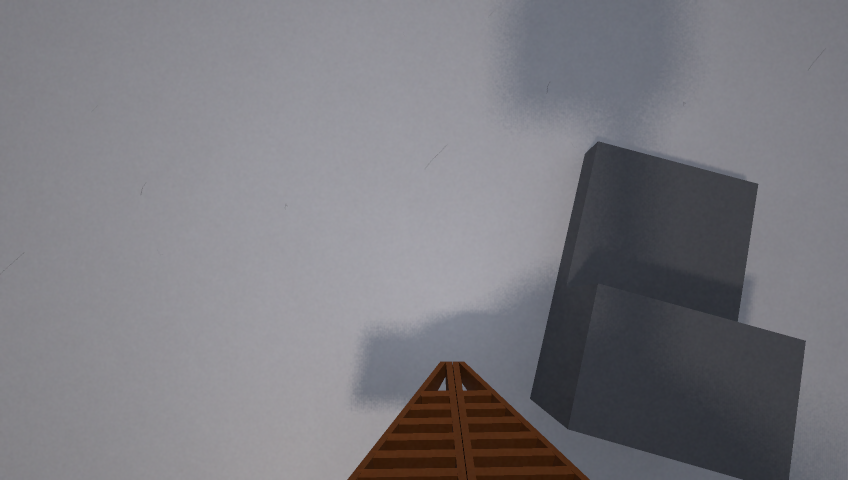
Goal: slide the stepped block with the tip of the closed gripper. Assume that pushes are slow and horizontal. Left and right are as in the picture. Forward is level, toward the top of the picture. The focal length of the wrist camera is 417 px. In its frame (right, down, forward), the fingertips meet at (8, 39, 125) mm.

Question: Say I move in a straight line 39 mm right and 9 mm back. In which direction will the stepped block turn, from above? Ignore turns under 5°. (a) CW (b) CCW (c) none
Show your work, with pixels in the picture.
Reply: The push goes from (451, 369) to (584, 400).
In the picture, it goes mostly right.
The center of mass is at (651, 327). Projected to the push's height, it's at (672, 329).
The push's line passes below the center of mass.
Pushing right, below the center of mass, turns it counterclockwise.
Answer: b
